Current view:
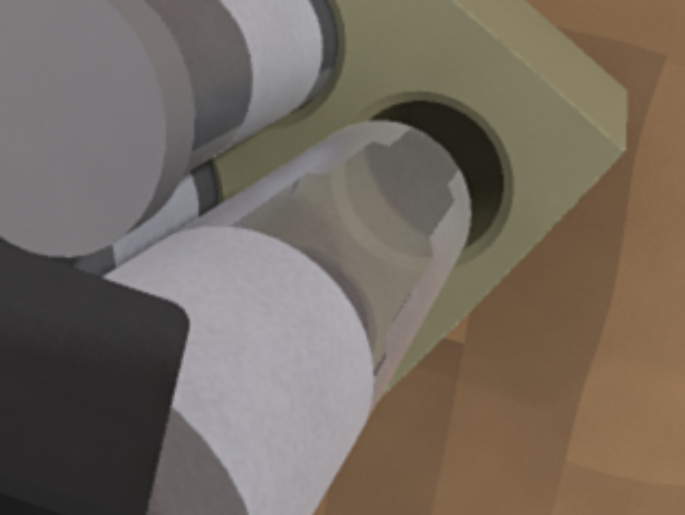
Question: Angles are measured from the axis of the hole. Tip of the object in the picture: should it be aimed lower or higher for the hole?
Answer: higher
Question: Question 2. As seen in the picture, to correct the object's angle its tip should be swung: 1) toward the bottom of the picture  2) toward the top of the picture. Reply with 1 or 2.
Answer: 2
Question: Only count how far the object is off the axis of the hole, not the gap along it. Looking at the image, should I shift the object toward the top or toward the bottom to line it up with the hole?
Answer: Shift it toward the bottom of the image.
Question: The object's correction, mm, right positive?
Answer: 2.0 mm
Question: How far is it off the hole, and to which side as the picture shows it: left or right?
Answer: 2.0 mm to the left
